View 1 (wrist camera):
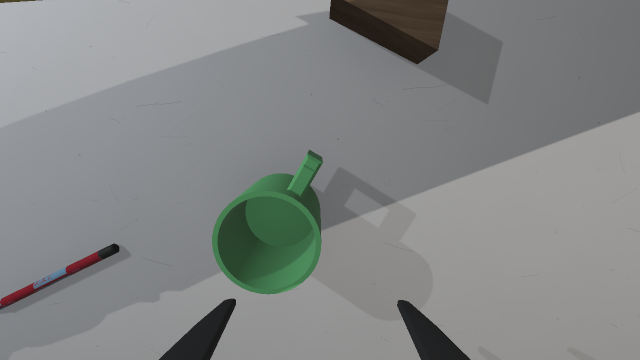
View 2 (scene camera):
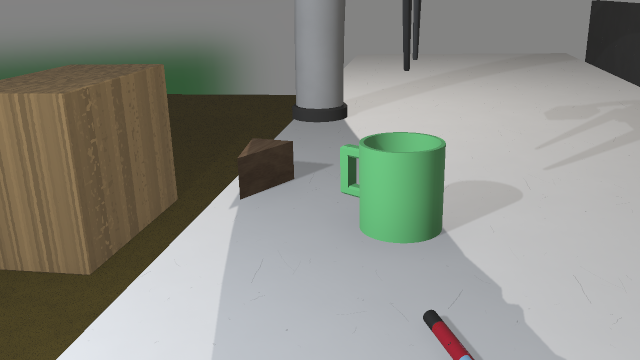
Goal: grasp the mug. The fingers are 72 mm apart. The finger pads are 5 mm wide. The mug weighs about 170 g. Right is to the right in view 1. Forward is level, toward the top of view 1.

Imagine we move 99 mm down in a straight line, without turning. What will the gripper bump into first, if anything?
Nothing
